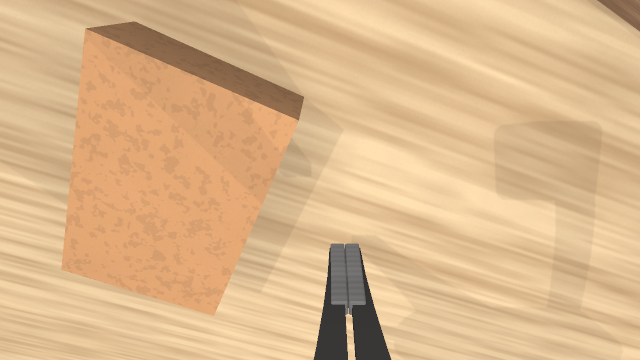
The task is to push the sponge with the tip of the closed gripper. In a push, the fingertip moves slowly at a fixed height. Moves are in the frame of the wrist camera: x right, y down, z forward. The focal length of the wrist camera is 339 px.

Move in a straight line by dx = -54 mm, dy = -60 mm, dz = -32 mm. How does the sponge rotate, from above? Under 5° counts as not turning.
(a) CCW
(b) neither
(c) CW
a
